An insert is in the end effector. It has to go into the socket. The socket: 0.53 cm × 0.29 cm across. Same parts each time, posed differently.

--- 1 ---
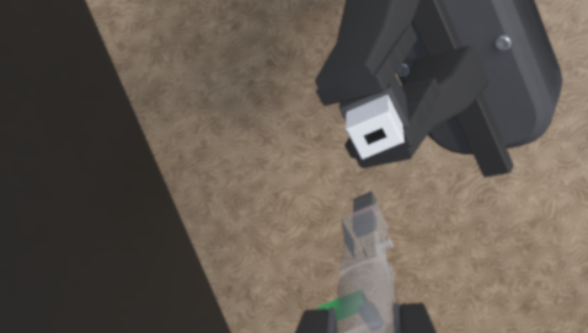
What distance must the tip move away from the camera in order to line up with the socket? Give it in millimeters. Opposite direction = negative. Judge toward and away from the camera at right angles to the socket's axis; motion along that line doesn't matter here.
-0.7
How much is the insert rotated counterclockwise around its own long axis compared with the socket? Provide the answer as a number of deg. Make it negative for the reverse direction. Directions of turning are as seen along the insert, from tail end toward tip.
1
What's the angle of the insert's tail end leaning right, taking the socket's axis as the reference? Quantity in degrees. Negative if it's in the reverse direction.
0
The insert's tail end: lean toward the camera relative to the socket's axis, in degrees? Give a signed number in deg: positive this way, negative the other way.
0
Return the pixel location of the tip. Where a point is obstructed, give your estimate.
[364, 198]
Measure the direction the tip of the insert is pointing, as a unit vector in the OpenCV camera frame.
[0.02, -0.47, 0.88]
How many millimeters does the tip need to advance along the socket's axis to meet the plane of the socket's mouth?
29.7 mm

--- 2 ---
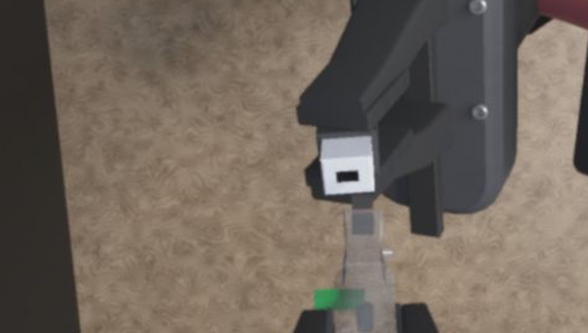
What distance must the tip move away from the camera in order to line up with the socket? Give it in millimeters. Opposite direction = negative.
1.1
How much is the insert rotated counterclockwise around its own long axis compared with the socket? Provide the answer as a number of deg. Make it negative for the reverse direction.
-4
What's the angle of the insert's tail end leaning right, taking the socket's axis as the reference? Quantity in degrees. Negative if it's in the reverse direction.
1
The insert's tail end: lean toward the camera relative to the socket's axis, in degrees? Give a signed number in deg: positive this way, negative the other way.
0
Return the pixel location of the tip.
[362, 198]
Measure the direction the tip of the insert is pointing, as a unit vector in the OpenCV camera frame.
[0.00, -0.47, 0.88]
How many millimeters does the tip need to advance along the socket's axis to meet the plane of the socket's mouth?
12.0 mm

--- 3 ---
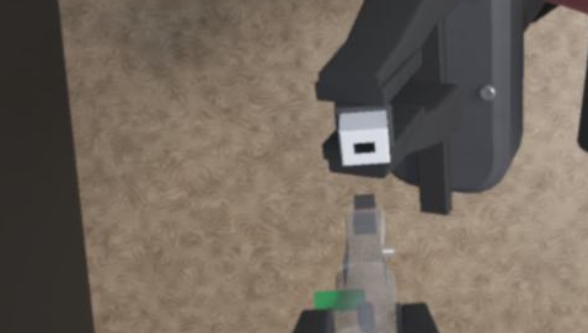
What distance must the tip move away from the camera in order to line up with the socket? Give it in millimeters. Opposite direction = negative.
0.0
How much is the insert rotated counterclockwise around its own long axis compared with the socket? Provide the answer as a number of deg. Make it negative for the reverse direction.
0
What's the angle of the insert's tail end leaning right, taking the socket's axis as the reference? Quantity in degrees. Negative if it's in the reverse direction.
0
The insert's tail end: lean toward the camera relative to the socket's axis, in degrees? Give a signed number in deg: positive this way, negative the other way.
0
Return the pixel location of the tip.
[364, 198]
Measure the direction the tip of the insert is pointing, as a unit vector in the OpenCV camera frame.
[0.02, -0.47, 0.88]
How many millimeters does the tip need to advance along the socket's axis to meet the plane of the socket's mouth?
24.5 mm

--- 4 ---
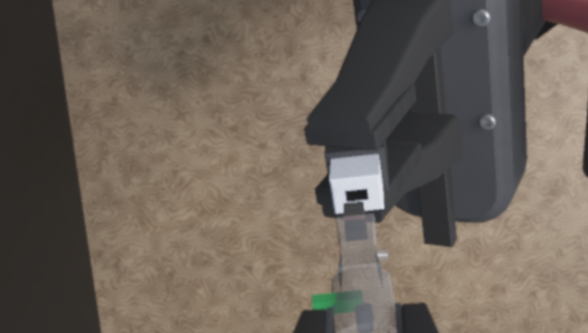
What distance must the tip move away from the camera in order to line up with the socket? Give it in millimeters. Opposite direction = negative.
4.2
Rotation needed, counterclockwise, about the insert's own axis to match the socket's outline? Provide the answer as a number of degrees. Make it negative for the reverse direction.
2
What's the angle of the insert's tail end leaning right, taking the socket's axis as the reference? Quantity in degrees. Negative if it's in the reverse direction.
3
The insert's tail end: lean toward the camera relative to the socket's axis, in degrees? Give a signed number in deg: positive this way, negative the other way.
3
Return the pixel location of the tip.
[353, 206]
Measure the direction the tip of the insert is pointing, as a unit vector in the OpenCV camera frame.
[-0.04, -0.43, 0.90]
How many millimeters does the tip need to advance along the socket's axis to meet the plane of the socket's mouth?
12.1 mm

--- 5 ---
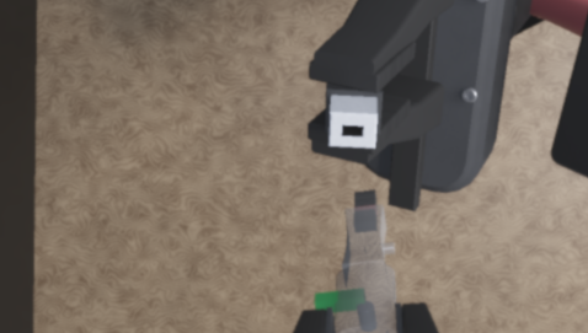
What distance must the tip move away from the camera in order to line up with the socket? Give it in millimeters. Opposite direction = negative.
-1.8
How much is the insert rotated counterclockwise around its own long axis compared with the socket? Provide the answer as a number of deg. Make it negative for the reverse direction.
11
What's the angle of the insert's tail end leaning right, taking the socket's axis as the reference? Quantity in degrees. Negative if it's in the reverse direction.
0
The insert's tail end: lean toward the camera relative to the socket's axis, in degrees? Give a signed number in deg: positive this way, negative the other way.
-1
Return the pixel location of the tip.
[365, 194]
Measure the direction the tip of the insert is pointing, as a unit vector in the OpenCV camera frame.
[0.02, -0.49, 0.87]
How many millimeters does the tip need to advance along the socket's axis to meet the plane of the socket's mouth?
28.3 mm

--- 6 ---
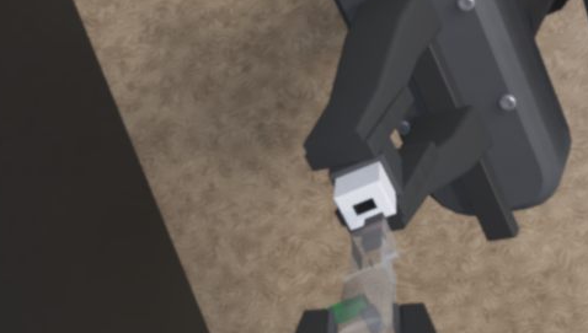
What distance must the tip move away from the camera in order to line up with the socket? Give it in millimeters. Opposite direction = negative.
2.3
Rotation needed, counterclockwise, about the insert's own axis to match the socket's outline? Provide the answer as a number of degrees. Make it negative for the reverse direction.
-1
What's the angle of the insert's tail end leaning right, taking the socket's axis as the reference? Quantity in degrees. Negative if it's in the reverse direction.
-2
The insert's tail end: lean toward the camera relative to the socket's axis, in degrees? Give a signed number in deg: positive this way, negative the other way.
4
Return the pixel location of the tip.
[375, 218]
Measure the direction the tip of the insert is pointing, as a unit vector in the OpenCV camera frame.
[0.07, -0.36, 0.93]
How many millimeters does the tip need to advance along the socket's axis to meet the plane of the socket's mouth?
9.8 mm

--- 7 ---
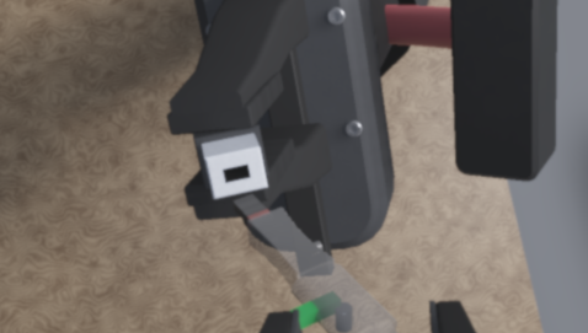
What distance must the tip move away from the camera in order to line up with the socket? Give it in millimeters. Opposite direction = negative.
-5.7
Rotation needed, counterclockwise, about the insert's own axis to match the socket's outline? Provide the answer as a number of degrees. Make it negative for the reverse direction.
3
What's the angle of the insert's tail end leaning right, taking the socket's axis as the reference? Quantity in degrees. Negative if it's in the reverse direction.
18
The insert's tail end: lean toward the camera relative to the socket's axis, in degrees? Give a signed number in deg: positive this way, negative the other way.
-19
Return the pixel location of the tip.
[242, 201]
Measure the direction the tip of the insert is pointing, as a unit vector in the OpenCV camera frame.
[-0.56, -0.47, 0.69]
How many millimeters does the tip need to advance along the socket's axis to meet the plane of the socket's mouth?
2.1 mm

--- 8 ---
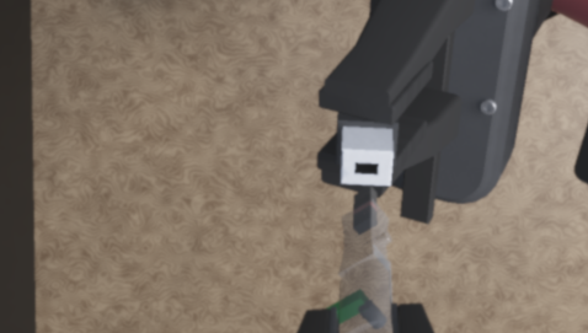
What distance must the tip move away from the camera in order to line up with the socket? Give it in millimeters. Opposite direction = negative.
0.0
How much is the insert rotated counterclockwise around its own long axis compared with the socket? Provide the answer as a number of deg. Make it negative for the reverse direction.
38
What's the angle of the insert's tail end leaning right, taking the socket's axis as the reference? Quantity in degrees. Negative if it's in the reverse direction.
0
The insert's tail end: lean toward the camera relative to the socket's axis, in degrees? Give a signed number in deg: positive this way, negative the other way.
2
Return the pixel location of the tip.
[365, 193]
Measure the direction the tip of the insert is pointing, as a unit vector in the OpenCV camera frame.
[0.02, -0.50, 0.87]
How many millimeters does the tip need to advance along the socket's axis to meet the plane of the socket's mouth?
10.4 mm
